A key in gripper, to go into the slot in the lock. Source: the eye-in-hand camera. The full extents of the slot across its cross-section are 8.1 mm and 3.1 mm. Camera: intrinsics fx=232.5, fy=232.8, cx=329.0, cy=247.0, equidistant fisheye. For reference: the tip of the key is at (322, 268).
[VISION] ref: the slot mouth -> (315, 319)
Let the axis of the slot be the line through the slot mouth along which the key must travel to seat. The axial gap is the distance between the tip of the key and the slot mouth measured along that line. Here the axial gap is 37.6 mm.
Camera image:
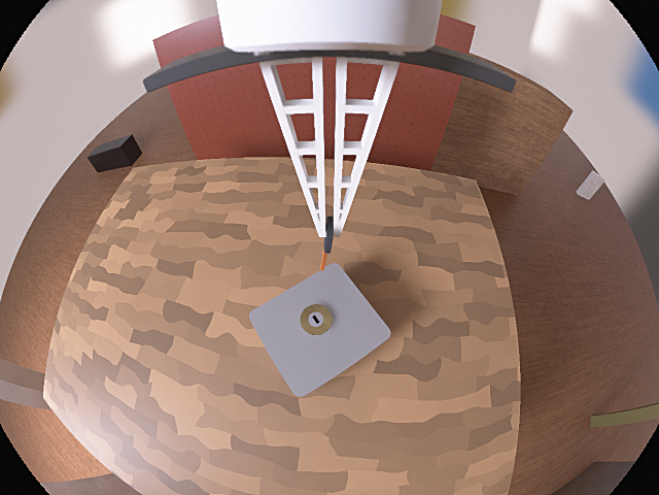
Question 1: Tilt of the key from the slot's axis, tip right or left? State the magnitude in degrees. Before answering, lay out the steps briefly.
Tip at (322, 268)
50 mm back along its center line: (330, 225)
If it were straight, that would be at (320, 231)
The difference has a component of 11.0 px right
At about 1.64 px/mm, that's 11.0 / 1.64 = 6.7 mm
Its top leans asin(6.7 / 50) = 8° that way, so its tip points left
Answer: Left, 8 degrees
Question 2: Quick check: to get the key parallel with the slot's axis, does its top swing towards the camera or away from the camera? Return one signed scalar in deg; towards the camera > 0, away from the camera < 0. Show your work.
Tip at (322, 268)
50 mm back along its center line: (330, 225)
If it were straight, that would be at (320, 231)
The difference has a component of 6.1 px away from the camera
At about 1.33 px/mm, that's 6.1 / 1.33 = 4.6 mm
Its top leans asin(4.6 / 50) = 5° that way, so its tip points towards the camera
Answer: +5
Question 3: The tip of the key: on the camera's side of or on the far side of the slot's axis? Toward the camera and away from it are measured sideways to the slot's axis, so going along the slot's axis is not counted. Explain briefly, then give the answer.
Tip at (322, 268), slot at (315, 319)
Gap along the axis ≈ 37.6 mm
Pushed straight in, it lands at (323, 286)
Its miss has a component of 31.9 px away from the camera
Scale that way ≈ 1.04 px/mm
Offset = 31.9 / 1.04 = 30.7 mm
Answer: Far side
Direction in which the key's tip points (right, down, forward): [-0.12, 0.61, 0.79]
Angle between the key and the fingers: 9 degrees
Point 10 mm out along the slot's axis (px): (315, 316)
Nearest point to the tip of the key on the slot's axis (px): (313, 307)
